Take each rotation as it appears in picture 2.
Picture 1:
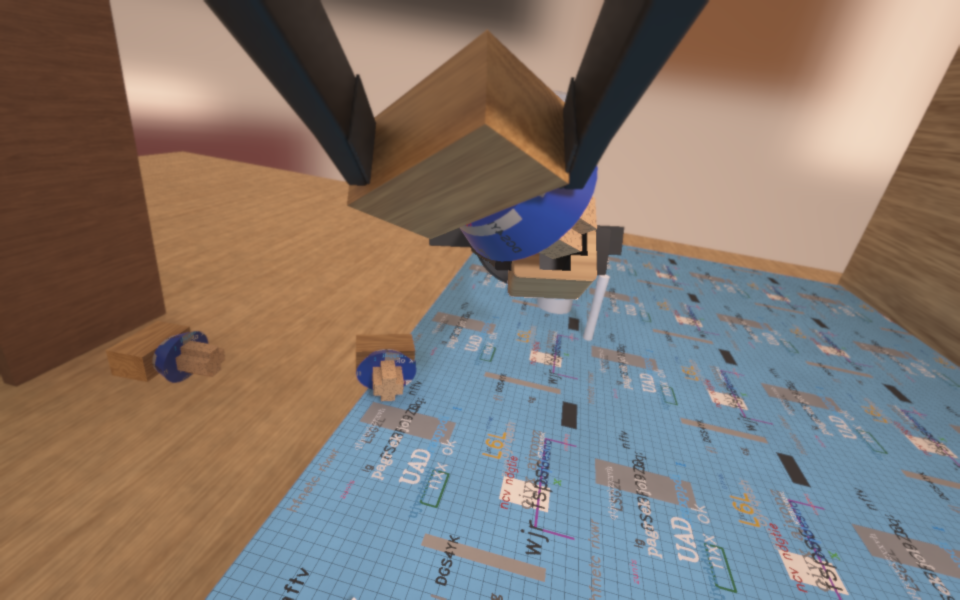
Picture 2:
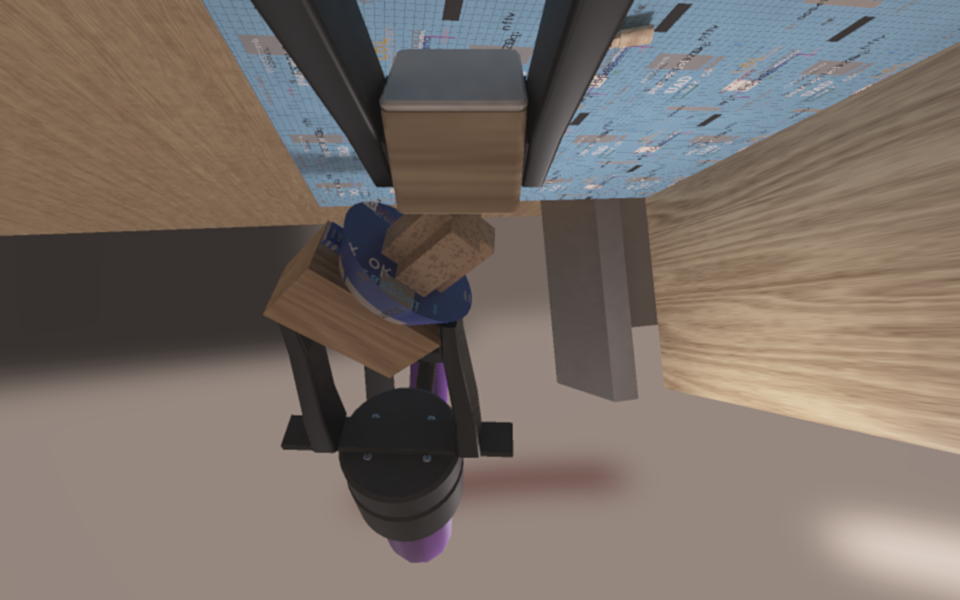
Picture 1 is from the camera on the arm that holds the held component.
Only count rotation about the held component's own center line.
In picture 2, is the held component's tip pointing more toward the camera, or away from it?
Toward
